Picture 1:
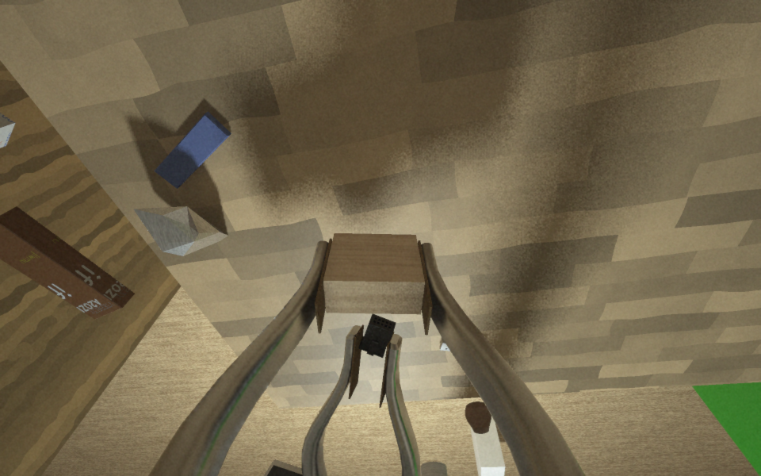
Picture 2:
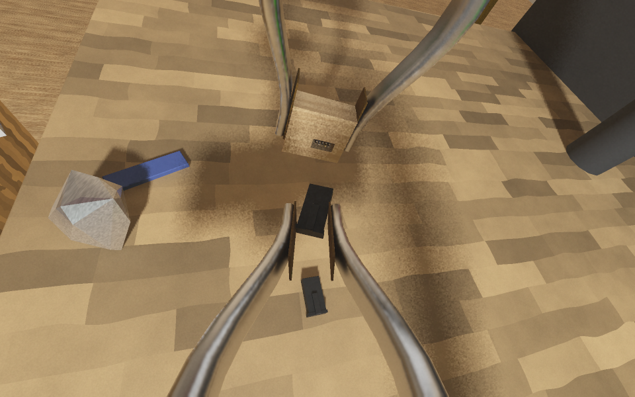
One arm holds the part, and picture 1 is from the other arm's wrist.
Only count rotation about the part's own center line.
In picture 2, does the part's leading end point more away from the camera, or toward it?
Away
